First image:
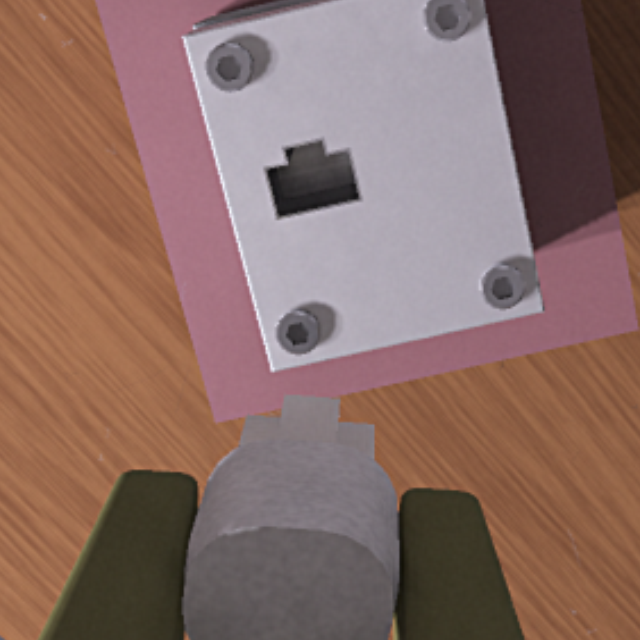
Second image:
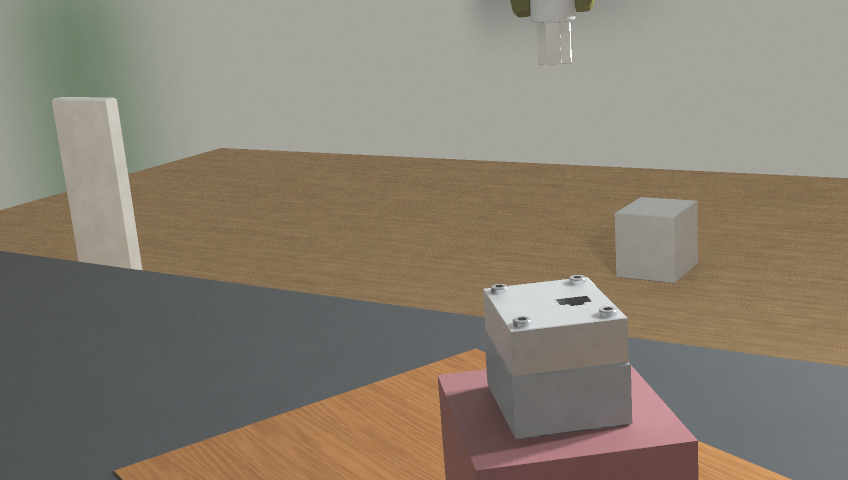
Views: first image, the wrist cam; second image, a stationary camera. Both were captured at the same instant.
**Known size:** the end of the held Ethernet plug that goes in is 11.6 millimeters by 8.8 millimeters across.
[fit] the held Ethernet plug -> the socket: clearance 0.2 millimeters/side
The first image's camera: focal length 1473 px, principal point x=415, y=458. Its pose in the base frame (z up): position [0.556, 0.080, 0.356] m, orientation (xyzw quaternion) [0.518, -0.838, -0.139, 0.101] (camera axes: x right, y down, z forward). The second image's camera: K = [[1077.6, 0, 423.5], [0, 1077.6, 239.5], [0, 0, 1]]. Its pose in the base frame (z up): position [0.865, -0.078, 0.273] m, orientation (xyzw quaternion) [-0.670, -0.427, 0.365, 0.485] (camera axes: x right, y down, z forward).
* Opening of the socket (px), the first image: x=313, y=184
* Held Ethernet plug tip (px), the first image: x=308, y=452
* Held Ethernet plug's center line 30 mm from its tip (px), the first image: x=290, y=591
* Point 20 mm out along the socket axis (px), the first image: x=306, y=208
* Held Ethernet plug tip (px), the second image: x=555, y=63
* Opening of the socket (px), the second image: x=573, y=300
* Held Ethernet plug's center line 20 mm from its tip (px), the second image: x=552, y=6
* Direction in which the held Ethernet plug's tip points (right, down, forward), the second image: [0.07, 0.96, 0.26]
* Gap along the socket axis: 86 mm
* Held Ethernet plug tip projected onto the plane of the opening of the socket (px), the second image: x=564, y=291
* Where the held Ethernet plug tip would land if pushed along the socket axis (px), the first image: x=334, y=255

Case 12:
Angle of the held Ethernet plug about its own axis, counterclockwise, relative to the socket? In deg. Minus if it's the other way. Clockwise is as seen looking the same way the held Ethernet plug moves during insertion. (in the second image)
-18

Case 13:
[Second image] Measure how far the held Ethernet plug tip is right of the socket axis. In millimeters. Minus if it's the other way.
-3

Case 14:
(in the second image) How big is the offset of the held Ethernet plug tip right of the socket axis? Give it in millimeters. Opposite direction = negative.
-3

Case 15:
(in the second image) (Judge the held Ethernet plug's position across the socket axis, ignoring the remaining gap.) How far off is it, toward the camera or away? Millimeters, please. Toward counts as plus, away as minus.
-10 mm

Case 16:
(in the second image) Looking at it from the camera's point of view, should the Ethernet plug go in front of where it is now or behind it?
front
